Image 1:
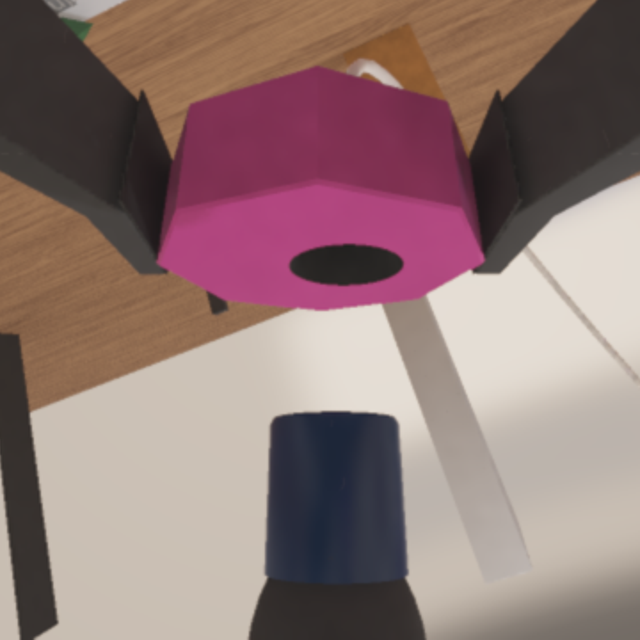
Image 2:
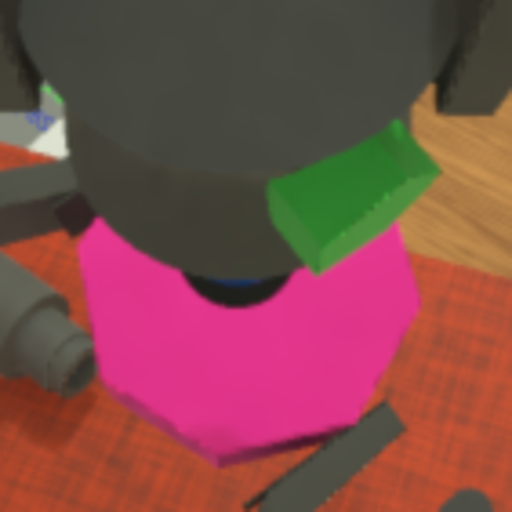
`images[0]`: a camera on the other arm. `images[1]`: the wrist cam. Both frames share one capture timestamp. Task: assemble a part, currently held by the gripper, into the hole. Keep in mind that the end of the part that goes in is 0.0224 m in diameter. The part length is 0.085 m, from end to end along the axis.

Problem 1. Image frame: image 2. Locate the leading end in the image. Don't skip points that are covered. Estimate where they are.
(237, 219)

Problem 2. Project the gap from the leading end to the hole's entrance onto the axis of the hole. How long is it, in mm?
29.0 mm

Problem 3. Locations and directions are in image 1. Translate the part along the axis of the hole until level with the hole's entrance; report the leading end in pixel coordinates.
(332, 263)

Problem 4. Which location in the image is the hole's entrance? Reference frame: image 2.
(237, 247)

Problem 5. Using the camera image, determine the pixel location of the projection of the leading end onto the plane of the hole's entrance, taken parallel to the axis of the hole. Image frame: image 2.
(236, 265)

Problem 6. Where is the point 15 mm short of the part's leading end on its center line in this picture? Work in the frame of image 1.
(335, 517)

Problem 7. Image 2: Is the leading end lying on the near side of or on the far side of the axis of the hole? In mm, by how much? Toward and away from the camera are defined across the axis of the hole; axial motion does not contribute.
3.4 mm to the near side

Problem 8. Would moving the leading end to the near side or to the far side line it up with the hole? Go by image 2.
far side

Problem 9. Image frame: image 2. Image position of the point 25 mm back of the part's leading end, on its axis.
(237, 167)

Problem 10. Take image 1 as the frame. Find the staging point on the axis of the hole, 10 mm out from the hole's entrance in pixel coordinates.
(347, 315)

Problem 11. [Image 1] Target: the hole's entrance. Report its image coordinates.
(346, 266)

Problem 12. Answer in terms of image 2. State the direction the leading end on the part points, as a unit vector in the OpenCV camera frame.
[0.00, 0.44, 0.90]

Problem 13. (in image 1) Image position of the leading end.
(334, 418)
